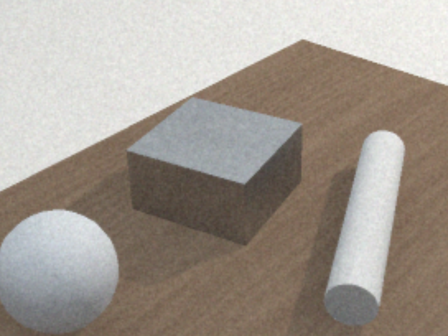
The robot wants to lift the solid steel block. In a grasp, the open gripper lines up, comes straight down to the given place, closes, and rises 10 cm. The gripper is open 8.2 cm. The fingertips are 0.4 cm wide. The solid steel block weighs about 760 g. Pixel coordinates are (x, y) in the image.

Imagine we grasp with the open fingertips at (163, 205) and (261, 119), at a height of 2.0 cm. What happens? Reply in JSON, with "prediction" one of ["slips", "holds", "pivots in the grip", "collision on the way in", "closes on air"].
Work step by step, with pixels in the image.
Way in: clear.
The fingers overlap it by 1.1 cm from their tips.
Width at the pads: 5.4 cm
Once gripped, the pads press on it head-on.
Weight: about 760 g
Center of mass: (217, 166), 0.2 cm horizontally from the middle of where it's gripped
The pads can hold that.
Answer: {"prediction": "holds"}
